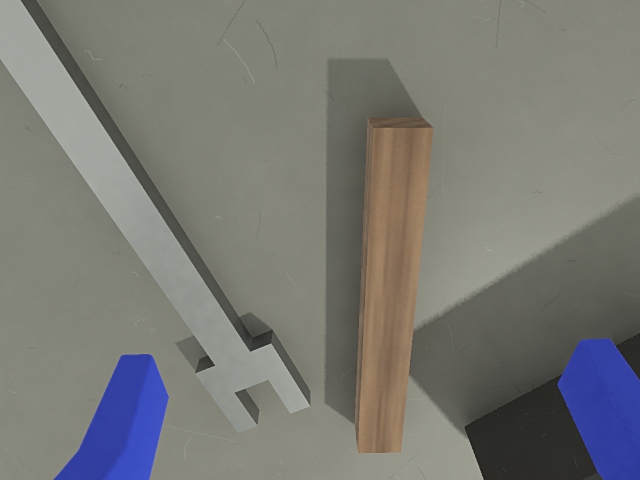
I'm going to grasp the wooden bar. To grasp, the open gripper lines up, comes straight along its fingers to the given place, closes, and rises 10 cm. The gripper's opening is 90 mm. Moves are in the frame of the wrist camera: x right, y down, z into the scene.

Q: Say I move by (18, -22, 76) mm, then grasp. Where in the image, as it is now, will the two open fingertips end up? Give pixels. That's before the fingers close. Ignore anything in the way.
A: (275, 263) and (514, 255)

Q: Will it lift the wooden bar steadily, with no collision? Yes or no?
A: Yes

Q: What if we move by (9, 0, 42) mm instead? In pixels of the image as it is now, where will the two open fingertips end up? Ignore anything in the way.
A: (236, 339) and (530, 329)

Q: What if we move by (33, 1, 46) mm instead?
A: (314, 338) and (600, 329)

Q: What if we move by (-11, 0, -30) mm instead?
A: (33, 430) and (595, 411)
